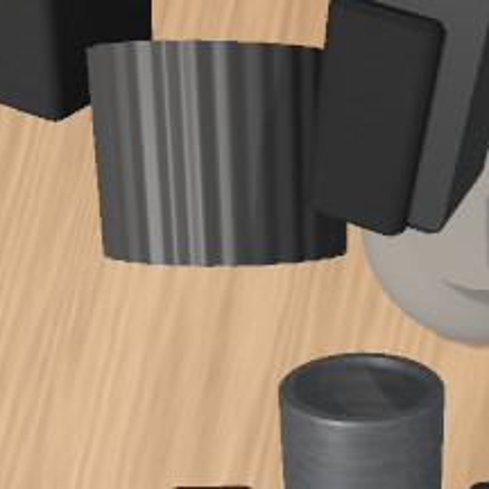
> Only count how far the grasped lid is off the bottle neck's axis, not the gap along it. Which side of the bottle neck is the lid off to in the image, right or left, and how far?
Left, 10.7 mm
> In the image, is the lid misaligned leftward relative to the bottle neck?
Yes
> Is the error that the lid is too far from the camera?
Yes
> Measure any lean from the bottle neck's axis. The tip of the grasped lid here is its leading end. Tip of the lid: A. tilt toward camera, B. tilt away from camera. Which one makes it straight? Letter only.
B
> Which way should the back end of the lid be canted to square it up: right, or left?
It should be canted left.
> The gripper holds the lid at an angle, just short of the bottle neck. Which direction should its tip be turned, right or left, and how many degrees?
Right, 2 degrees
